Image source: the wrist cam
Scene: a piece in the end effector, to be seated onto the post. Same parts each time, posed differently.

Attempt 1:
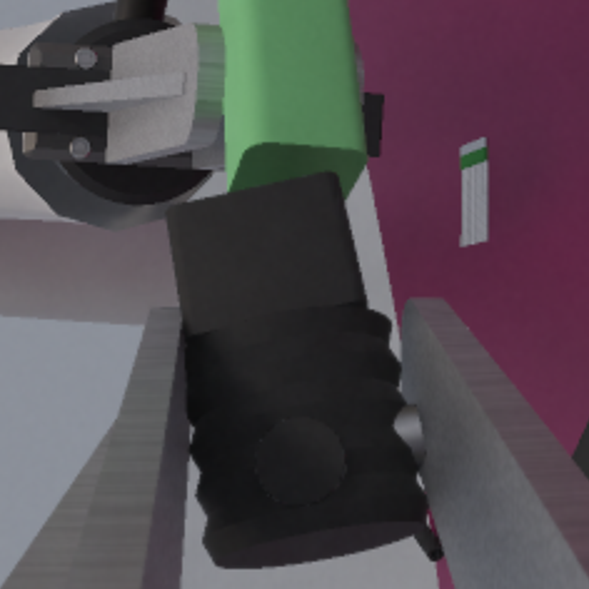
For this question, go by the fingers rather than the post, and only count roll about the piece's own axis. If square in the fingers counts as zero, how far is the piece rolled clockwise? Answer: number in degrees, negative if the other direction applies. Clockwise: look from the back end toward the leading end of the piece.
-8
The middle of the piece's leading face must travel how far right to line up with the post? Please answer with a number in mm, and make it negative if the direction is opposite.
4
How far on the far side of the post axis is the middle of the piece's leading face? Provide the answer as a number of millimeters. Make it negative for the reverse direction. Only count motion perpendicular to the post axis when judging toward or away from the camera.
-2
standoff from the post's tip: 6 mm

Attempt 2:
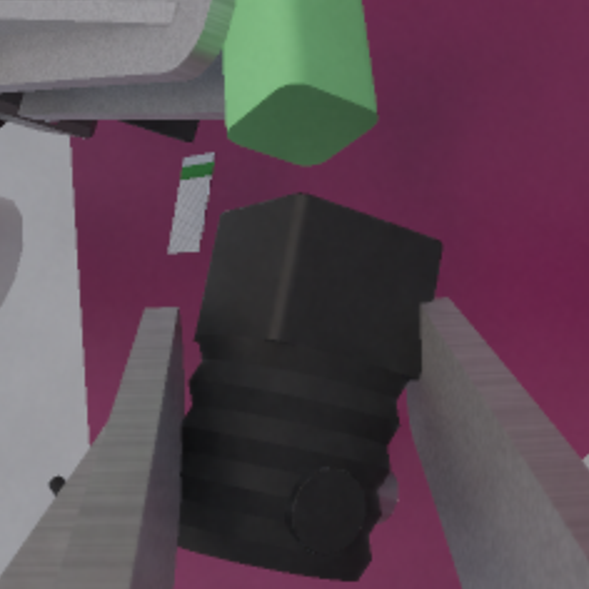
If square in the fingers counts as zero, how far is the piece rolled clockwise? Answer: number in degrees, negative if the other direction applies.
28
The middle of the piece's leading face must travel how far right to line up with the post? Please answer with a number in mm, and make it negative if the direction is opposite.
-2
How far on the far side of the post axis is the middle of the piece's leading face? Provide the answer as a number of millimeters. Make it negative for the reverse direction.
-3
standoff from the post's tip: 15 mm
